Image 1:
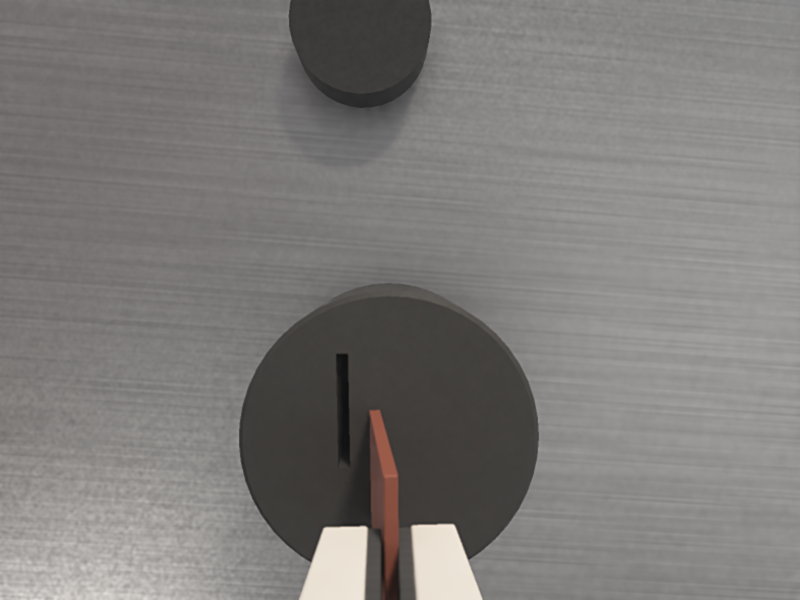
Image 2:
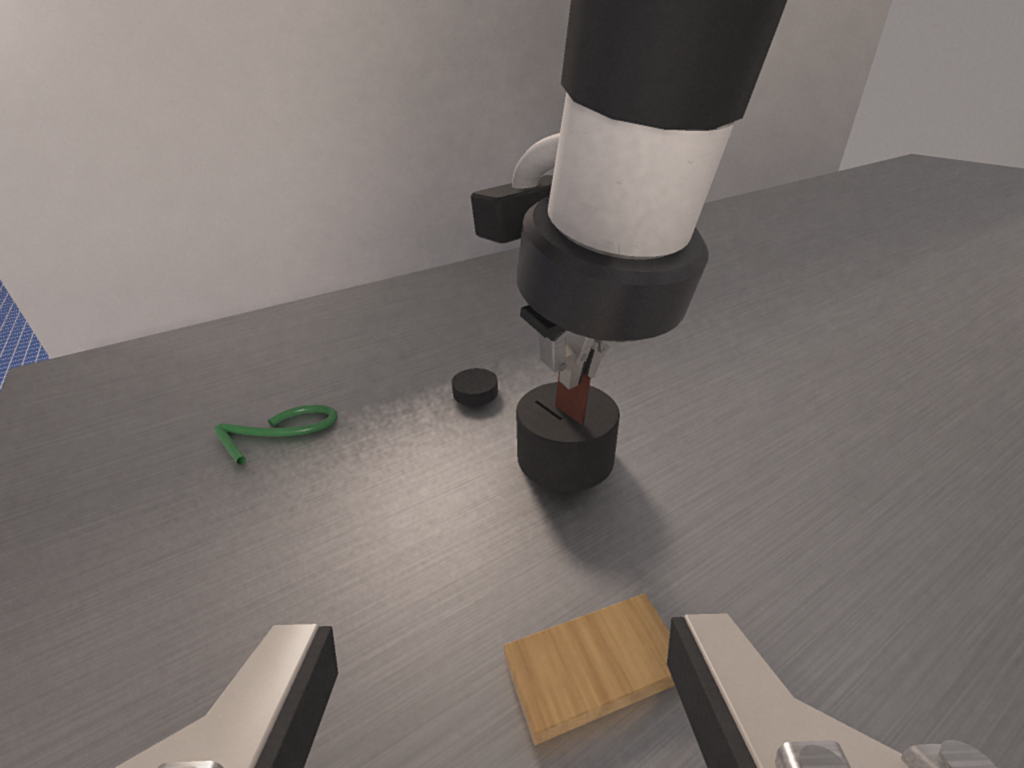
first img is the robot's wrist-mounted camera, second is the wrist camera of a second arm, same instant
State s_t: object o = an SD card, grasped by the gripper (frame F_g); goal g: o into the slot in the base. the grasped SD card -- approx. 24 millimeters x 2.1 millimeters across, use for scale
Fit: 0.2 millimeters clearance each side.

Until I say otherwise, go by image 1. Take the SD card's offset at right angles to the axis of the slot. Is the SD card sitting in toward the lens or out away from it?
out

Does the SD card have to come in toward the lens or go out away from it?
in

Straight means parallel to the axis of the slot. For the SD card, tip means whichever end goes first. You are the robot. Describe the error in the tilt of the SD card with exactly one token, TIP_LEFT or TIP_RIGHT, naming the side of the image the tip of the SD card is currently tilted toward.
TIP_LEFT

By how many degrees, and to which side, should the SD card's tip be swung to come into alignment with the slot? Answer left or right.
5.4 degrees, right

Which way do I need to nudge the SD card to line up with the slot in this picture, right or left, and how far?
Left, 8.4 mm

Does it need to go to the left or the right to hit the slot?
left

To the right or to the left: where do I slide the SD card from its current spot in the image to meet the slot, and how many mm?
To the left, 8.4 mm
